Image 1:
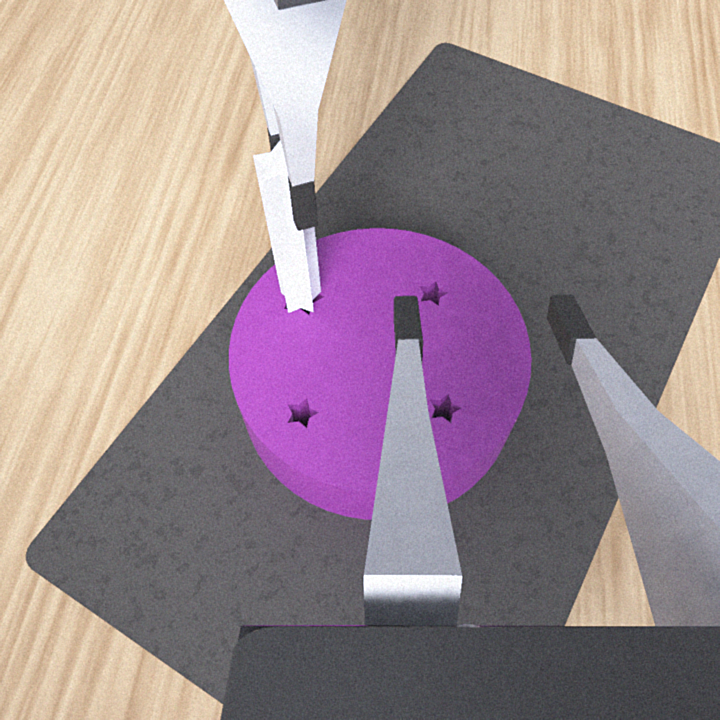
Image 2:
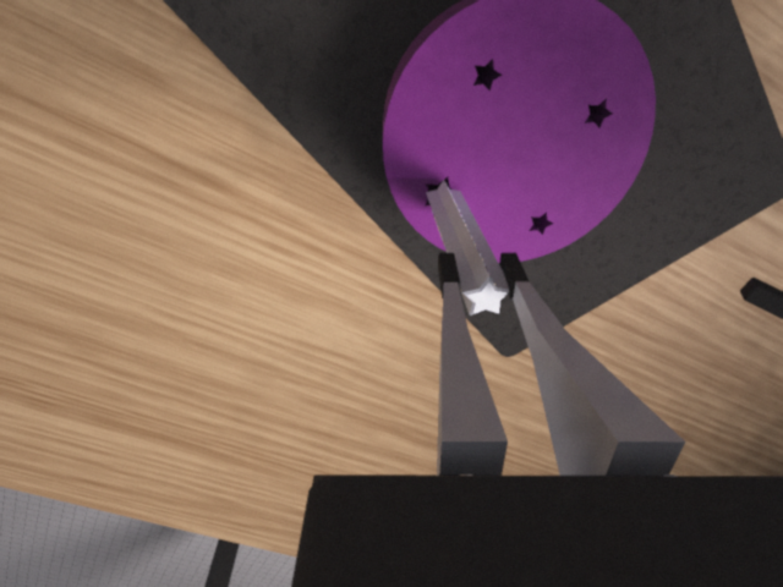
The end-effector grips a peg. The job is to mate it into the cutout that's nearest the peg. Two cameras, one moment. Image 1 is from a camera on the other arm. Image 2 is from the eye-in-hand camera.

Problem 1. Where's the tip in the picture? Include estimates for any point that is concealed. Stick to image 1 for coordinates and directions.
[301, 298]

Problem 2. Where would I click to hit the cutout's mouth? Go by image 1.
[302, 297]

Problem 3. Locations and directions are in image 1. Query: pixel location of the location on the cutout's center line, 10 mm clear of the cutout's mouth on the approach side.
[300, 283]

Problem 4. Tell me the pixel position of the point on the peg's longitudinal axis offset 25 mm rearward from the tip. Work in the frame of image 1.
[296, 267]

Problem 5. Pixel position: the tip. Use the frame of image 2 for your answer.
[442, 196]

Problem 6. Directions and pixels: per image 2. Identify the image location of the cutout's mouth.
[440, 194]

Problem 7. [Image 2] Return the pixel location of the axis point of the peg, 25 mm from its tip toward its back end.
[452, 218]

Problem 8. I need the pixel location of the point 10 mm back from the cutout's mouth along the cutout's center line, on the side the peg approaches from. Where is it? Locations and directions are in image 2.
[443, 202]

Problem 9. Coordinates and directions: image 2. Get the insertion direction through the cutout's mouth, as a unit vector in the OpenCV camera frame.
[-0.01, -0.55, 0.83]

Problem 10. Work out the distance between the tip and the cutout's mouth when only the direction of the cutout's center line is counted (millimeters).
0.6 mm

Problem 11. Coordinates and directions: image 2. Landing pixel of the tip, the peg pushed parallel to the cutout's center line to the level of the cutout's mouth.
[442, 195]

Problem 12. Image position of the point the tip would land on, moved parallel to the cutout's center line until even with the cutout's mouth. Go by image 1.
[301, 299]

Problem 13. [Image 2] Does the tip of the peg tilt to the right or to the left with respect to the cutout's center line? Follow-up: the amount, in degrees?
left, 3 degrees

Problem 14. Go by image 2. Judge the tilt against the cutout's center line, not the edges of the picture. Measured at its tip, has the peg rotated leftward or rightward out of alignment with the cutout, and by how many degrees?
Leftward, 3°

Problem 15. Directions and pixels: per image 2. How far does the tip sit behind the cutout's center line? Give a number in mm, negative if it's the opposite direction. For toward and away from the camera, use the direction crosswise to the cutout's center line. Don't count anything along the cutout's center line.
+0.9

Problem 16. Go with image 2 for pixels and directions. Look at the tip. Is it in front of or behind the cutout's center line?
behind

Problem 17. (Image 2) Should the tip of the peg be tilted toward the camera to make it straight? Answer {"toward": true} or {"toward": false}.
{"toward": false}

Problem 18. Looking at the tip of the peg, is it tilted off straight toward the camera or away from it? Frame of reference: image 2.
Toward

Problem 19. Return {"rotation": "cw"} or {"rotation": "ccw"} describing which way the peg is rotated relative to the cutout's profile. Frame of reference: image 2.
{"rotation": "ccw"}

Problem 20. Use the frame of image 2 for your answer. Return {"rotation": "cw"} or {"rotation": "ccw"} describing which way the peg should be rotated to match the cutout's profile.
{"rotation": "cw"}

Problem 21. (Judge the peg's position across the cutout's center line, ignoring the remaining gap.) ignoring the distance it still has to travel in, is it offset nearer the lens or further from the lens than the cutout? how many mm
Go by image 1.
nearer the lens, 0.9 mm
